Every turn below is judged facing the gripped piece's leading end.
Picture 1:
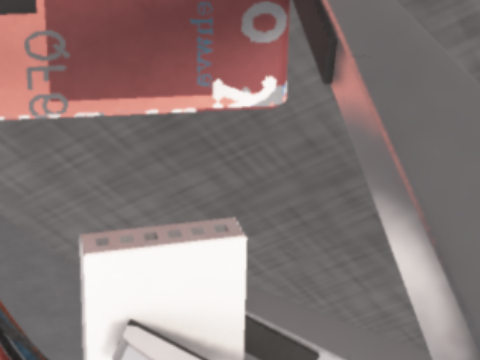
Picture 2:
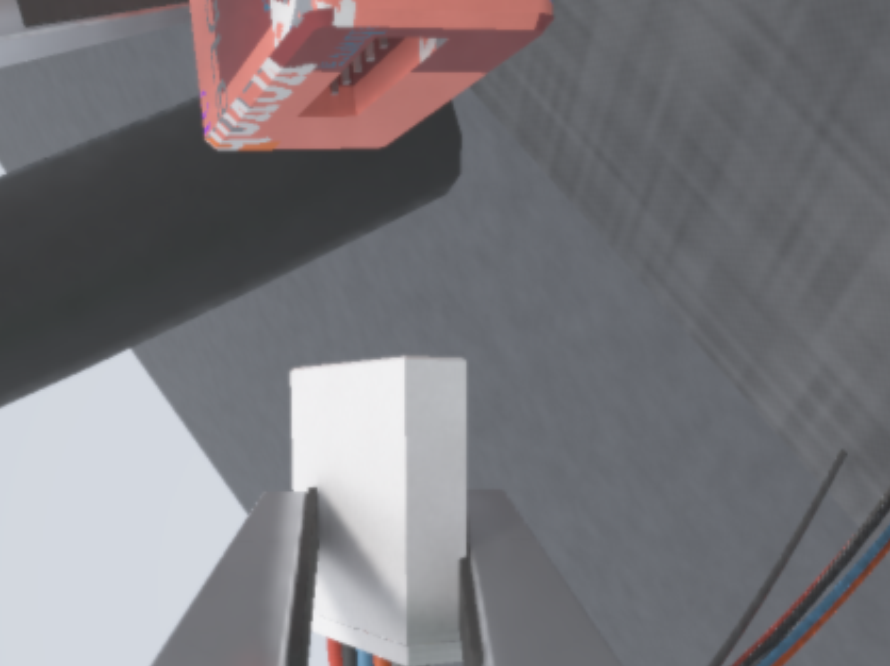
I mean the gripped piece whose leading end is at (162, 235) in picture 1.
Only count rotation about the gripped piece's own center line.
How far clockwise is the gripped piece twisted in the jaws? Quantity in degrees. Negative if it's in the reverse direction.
-26
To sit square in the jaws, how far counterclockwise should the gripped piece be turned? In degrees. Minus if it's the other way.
-26
